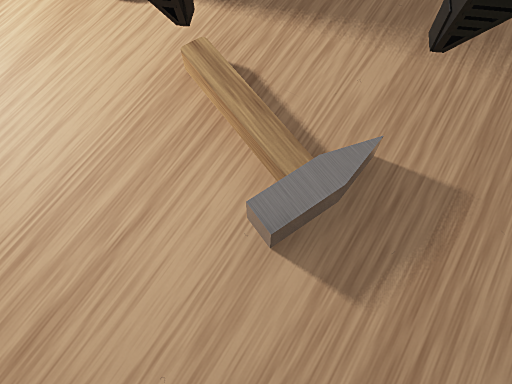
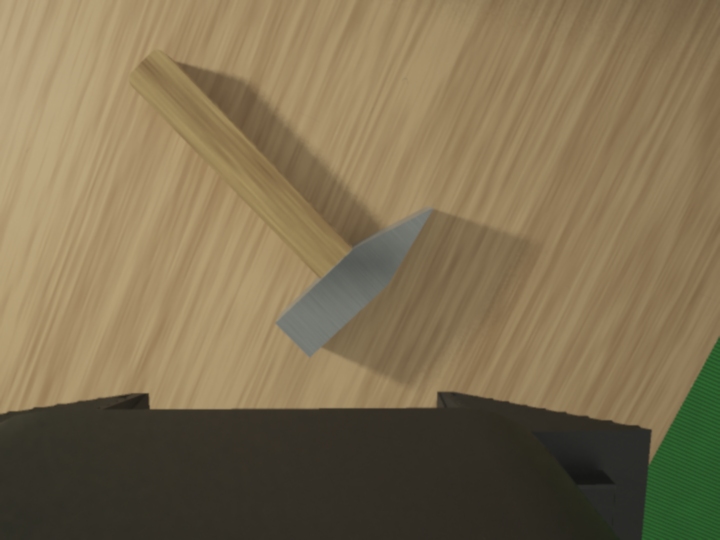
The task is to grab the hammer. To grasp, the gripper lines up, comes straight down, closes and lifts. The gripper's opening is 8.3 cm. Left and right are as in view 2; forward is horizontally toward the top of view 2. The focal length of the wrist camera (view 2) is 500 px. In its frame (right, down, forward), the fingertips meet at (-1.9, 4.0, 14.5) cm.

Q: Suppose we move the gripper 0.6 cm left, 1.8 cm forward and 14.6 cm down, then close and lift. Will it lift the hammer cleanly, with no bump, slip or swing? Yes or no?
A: No

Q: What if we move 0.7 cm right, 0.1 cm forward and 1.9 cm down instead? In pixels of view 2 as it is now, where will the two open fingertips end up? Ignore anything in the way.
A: (195, 380) and (448, 378)

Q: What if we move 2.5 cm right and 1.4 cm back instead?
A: (237, 453) and (517, 451)
